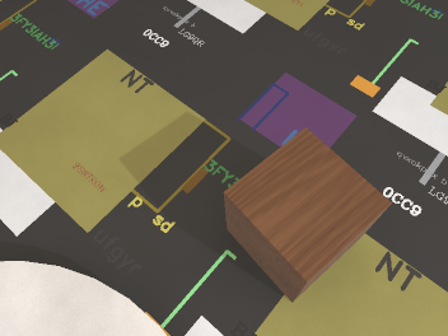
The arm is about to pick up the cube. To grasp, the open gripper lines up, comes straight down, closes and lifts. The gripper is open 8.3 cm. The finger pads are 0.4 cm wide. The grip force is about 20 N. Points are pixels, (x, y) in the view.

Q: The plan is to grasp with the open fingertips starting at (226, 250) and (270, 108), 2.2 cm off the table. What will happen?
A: It slips out as the fingers close.
